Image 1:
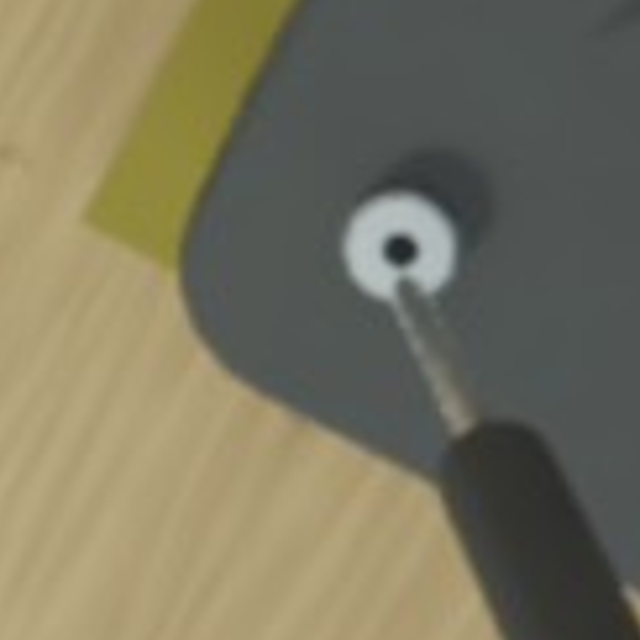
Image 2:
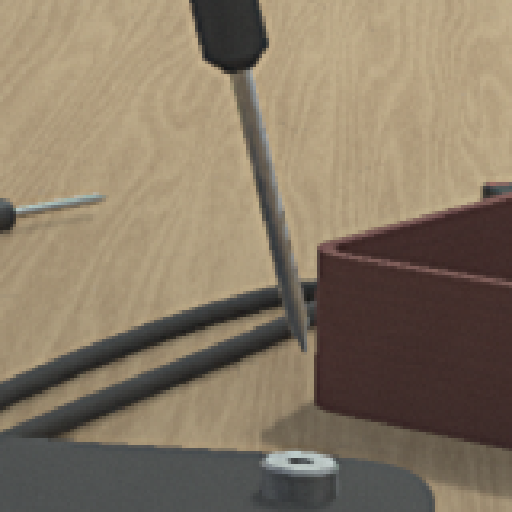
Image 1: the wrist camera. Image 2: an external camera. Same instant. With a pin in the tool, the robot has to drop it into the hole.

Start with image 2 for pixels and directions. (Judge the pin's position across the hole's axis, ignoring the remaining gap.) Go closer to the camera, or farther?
Farther.

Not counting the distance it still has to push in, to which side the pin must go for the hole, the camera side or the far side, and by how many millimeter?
To the far side, 2.6 mm.

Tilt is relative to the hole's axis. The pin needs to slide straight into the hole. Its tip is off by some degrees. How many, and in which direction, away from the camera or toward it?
6 degrees, away from the camera.

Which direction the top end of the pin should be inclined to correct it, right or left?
It should be inclined to the right.
